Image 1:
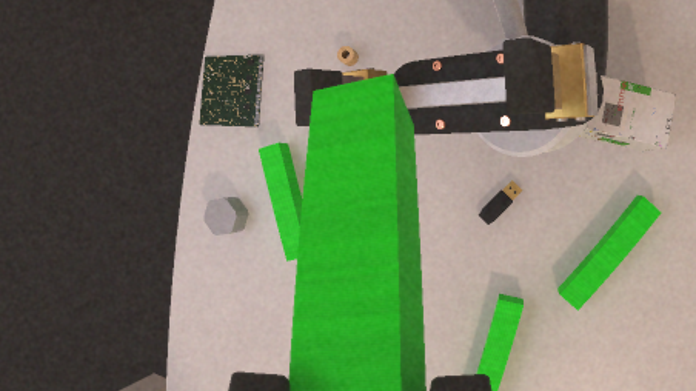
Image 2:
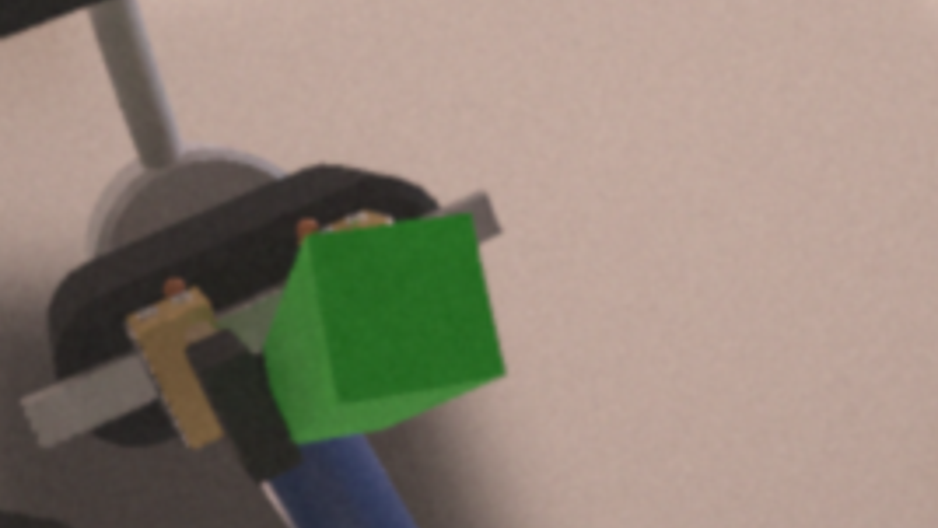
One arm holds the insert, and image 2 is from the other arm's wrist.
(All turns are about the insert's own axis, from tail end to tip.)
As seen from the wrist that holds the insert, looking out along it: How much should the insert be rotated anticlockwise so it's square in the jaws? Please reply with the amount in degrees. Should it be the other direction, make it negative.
-17.2

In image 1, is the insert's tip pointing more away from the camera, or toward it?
Away

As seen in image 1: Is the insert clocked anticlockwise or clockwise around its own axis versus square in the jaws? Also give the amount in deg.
Anticlockwise, 17.2°

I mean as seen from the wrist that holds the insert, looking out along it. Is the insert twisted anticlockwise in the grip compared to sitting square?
Yes
